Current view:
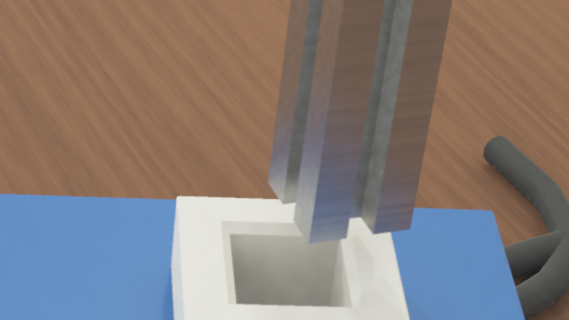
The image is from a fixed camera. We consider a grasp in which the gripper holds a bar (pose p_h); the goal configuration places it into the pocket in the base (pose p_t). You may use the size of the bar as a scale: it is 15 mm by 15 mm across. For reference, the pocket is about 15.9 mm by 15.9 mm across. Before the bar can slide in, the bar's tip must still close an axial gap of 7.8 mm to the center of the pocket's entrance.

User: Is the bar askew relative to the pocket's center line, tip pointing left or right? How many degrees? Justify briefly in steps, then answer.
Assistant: Tip at (338, 205)
30 mm back along its center line: (368, 11)
If it were straight, that would be at (367, 16)
The difference has a component of 0.3 px right
At about 7.86 px/mm, that's 0.3 / 7.86 = 0.0 mm
Its rear end leans asin(0.0 / 30) = 0° that way
Answer: 0°

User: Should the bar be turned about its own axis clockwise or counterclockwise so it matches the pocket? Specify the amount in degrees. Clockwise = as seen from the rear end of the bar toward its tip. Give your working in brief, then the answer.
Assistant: Across its tip, its midline runs from (287, 212) to (387, 199)
Matched to the pocket, that would run from (284, 203) to (391, 207)
So it's rolled about 17° counterclockwise
Answer: clockwise, 17°

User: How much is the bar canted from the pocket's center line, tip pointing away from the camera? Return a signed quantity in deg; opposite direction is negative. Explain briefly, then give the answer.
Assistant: If it were straight, the bar would be seen about 54° from end-on
It's seen about 57° from end-on
Its rear end leans 57 - 54 = 3° away from the camera, so its tip points toward the camera
Answer: -3

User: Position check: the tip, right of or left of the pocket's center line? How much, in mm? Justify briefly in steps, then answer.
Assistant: Tip at (338, 205), pocket at (290, 263)
Gap along the axis ≈ 7.8 mm
Pushed straight in, it lands at (331, 250)
Its miss has a component of 38.2 px right
Scale that way ≈ 7.19 px/mm
Offset = 38.2 / 7.19 = 5.3 mm
Answer: right, 5.3 mm

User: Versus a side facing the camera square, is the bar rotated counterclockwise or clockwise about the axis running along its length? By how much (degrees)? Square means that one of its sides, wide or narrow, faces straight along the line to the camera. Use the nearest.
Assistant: counterclockwise, 28°

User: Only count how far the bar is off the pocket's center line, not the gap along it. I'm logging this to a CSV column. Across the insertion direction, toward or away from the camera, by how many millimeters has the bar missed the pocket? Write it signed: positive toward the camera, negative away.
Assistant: -4.3
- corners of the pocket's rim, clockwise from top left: (230, 226), (341, 230), (354, 301), (237, 298)
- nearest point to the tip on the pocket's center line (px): (296, 218)
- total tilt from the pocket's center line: 2°
